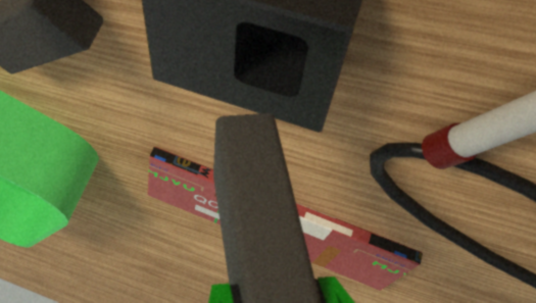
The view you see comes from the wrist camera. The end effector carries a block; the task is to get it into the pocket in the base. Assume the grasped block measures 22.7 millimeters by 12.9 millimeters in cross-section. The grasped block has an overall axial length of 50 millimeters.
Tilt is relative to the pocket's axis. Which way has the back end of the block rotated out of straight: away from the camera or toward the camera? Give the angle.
Toward the camera, 18°

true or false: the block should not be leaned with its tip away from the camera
true

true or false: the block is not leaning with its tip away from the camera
false

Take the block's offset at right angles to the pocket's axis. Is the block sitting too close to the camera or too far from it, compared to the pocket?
Too far

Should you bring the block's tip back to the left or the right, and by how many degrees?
The right, 24°

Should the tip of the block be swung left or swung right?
It should be swung right.
